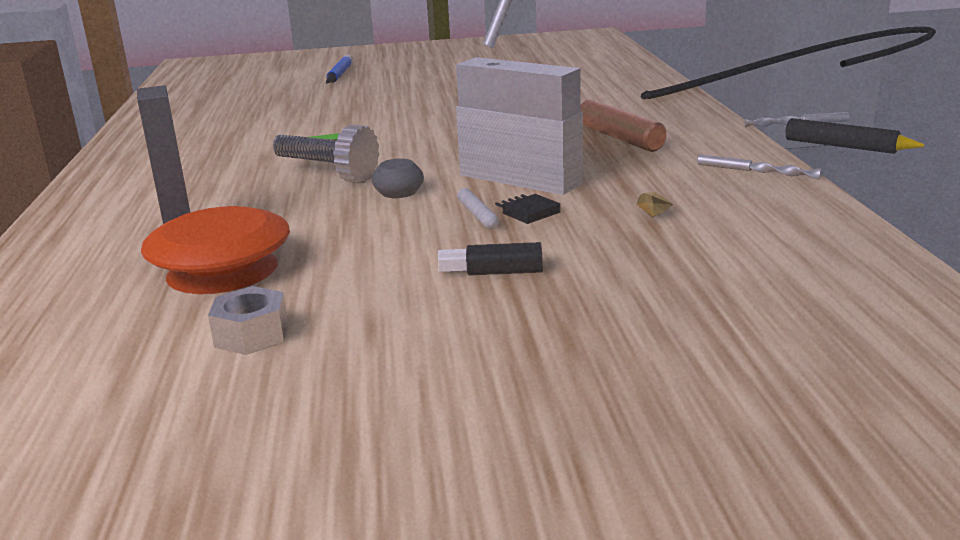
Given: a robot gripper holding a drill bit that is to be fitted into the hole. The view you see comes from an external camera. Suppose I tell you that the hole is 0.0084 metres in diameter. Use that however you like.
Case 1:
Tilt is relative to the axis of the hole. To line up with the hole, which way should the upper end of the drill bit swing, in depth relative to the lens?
Toward the lens
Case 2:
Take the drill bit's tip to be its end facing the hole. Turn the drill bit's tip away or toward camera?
away
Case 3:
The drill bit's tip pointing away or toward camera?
toward
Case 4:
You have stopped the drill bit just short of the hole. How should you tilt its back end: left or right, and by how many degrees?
Left, 25°
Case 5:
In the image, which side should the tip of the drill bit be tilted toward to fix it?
Right
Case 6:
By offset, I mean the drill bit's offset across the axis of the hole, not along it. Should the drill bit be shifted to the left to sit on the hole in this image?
No
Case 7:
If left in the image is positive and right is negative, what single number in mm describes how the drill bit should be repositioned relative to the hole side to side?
-2.9 mm
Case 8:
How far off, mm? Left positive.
2.9 mm
